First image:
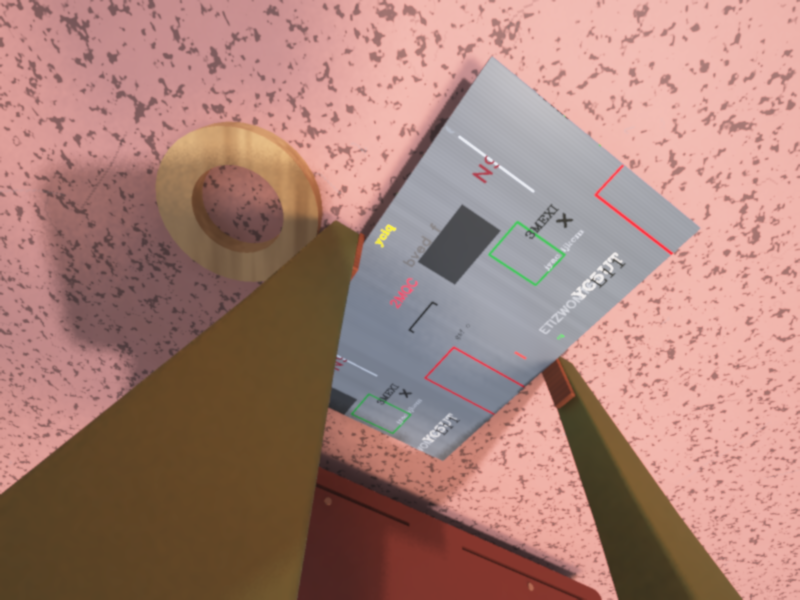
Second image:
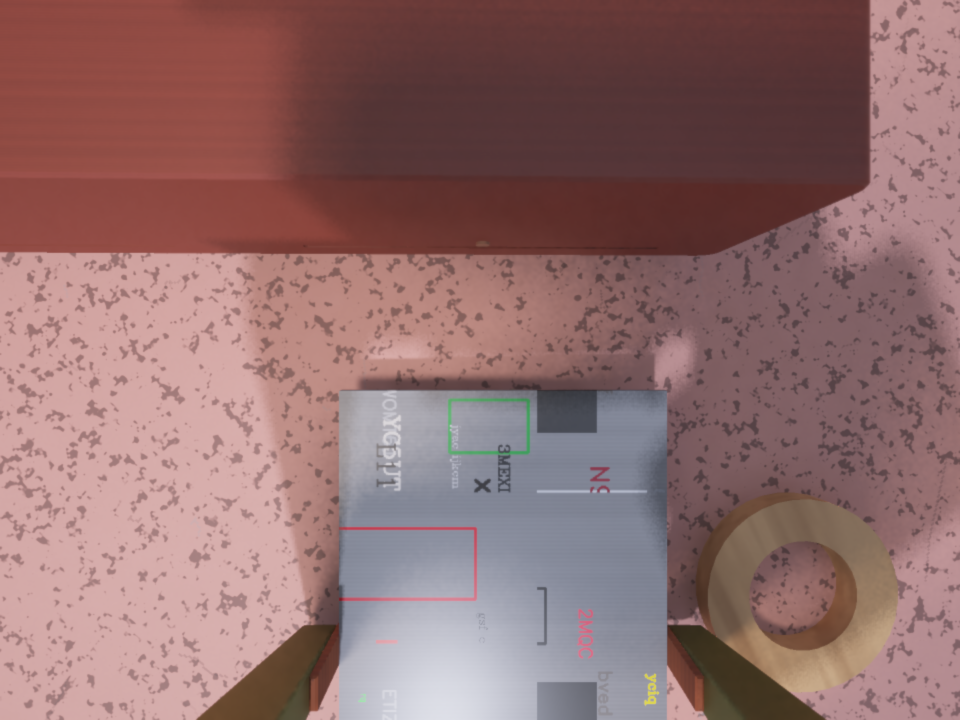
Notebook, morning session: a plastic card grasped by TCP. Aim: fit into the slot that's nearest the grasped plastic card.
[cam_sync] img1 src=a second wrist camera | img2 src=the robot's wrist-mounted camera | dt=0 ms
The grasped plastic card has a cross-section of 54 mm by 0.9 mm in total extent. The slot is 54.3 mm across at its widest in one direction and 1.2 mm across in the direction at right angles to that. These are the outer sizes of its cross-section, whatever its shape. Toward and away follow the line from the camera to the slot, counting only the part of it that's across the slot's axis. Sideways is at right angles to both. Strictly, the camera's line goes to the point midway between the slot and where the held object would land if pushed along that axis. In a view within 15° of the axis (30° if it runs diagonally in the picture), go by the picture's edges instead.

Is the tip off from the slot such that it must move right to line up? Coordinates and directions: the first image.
Yes
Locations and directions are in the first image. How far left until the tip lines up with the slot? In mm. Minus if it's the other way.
-6.1
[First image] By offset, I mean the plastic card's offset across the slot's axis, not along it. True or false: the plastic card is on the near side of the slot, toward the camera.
False
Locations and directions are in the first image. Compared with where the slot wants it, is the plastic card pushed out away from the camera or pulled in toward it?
Pushed out
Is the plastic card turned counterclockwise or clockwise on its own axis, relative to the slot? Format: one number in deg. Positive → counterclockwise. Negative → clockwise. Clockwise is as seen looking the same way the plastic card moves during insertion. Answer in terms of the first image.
1
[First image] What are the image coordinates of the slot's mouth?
(329, 490)
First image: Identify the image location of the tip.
(362, 422)
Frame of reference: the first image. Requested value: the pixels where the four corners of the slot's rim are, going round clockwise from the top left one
(245, 451), (406, 521), (406, 525), (243, 455)
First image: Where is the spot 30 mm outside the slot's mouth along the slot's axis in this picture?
(387, 429)
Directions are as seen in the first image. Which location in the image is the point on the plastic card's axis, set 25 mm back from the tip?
(415, 363)
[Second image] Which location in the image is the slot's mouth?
(482, 247)
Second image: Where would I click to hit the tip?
(502, 389)
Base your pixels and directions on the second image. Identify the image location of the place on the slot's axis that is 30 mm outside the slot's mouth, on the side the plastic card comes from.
(482, 442)
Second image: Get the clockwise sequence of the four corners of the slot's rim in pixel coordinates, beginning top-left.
(310, 245), (651, 247), (648, 249), (312, 247)
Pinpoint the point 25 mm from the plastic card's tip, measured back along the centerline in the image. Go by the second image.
(502, 540)
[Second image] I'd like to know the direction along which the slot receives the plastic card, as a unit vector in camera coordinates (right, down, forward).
[0.00, -1.00, 0.00]
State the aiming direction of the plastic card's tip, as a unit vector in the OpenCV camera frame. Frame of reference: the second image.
[0.00, -1.00, 0.00]
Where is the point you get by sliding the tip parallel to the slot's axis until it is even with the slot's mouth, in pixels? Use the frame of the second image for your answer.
(502, 255)
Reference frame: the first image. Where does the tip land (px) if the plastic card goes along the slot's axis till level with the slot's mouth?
(322, 466)
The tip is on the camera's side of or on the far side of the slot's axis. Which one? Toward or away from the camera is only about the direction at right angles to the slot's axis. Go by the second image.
Far side
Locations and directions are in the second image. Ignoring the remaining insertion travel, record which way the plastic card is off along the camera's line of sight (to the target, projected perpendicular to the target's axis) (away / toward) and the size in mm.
Away, 6.4 mm
